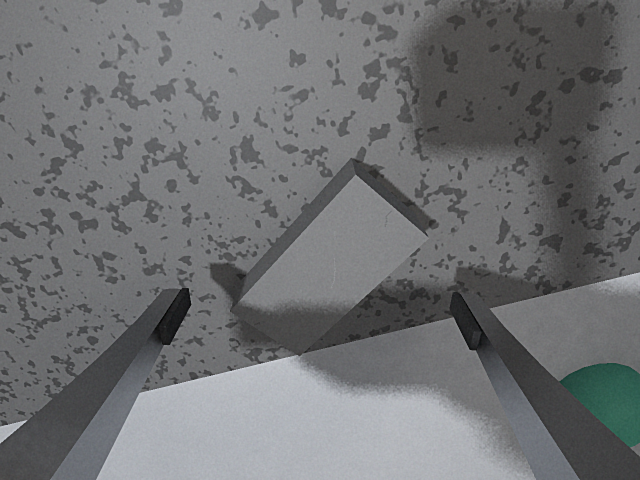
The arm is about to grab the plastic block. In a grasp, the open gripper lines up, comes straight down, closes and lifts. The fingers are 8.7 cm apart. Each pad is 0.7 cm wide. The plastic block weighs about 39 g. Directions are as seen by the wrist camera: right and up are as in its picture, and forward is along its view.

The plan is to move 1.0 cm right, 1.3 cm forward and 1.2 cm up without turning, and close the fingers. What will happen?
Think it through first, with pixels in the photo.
Open fingertips: (230, 257) and (465, 261)
Their height above the table: 0.7 cm
Way in: clear.
The fingers overlap it by 1.4 cm from their tips.
Width at the pads: 4.3 cm
Once gripped, the pads press on it about 20° from head-on.
Weight: about 39 g
Center of mass: (324, 261), 0.1 cm horizontally from the middle of where it's gripped
The pads can hold that.
Answer: It's held firmly, and lifts cleanly.

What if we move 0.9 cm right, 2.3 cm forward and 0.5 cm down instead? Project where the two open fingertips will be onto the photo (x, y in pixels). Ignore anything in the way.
(233, 300) and (453, 303)

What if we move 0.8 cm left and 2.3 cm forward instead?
(189, 287) and (408, 290)
